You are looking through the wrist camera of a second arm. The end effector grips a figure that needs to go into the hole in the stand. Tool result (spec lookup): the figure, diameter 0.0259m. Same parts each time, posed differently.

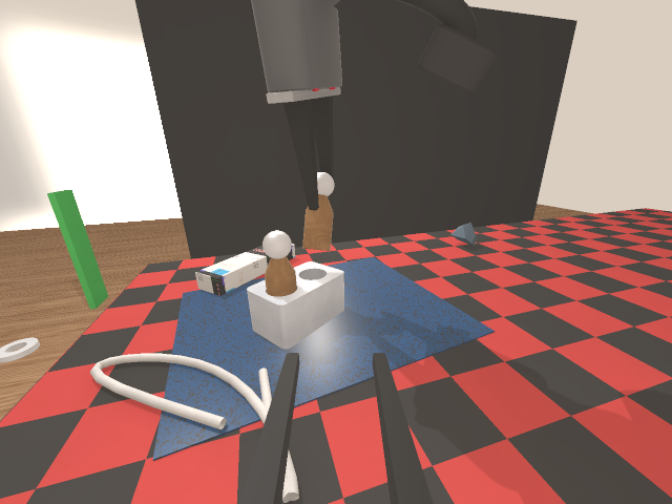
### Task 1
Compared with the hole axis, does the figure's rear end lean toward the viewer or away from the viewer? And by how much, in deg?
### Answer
Away, 19 deg
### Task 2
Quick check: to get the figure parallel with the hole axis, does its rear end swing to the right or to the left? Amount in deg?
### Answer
Left, 8 deg

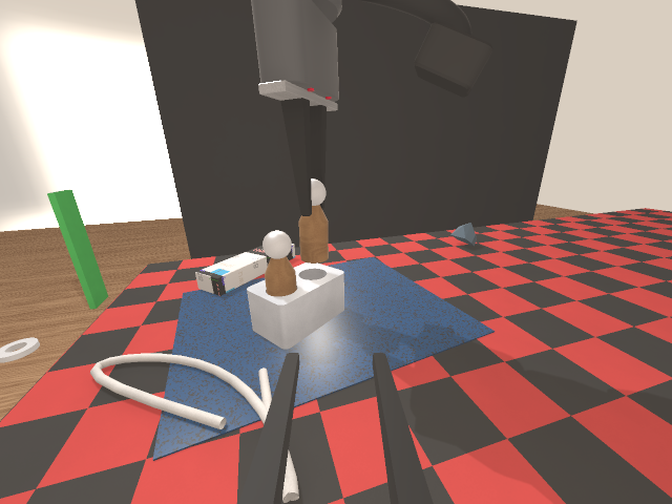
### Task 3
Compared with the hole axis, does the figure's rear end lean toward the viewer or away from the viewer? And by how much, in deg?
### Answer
Toward, 1 deg
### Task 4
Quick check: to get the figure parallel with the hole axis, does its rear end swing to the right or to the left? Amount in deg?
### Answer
Left, 1 deg

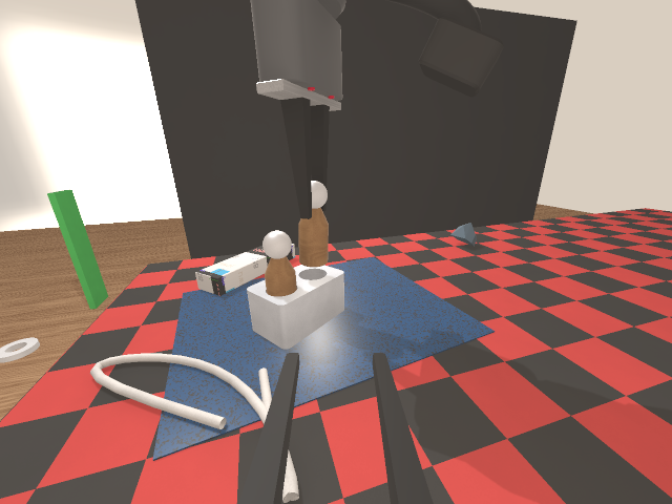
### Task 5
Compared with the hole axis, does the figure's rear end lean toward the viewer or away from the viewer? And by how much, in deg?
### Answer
Toward, 2 deg
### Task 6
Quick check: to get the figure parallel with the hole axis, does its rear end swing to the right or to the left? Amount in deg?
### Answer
Left, 3 deg

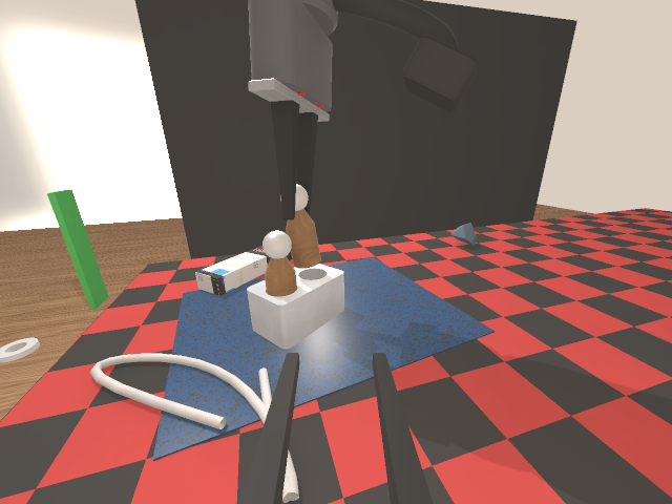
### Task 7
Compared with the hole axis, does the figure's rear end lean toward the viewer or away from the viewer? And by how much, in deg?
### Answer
Toward, 1 deg
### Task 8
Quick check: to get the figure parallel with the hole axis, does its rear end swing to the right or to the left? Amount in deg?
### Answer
Right, 7 deg

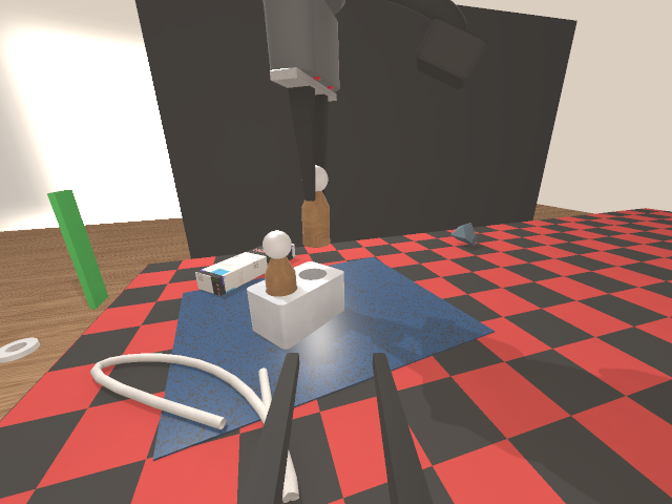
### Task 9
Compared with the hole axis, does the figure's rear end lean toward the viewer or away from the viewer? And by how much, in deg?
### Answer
0 deg
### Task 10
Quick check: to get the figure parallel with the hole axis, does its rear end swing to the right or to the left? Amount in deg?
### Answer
Left, 1 deg

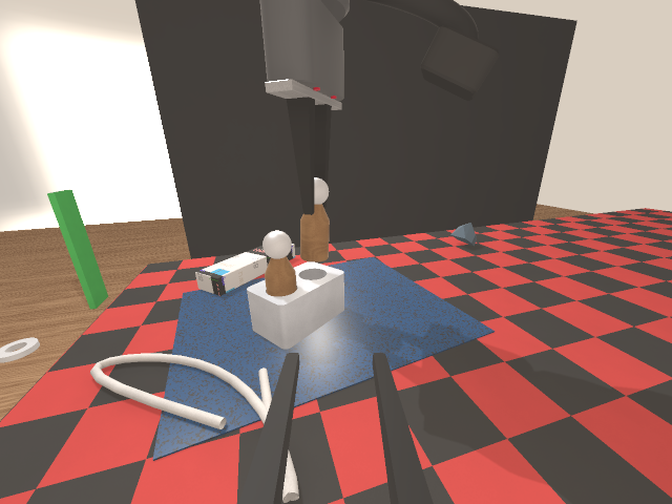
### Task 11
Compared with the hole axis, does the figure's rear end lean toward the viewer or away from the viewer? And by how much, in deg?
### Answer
Away, 1 deg
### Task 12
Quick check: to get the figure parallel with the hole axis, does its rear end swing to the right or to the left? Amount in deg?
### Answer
Left, 4 deg
